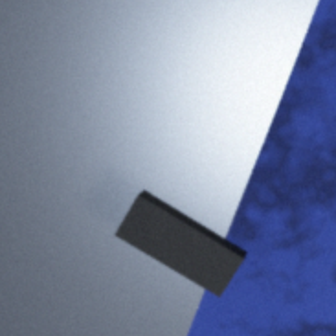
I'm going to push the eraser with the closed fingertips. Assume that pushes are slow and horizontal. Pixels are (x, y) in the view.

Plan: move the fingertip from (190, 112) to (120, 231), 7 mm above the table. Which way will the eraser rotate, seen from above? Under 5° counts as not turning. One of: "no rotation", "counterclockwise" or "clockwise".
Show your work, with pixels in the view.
In the view, it goes mostly down.
The center of mass is at (182, 243).
The push's line passes left of the center of mass.
Pushing down, left of the center of mass, turns it counterclockwise.
Answer: counterclockwise
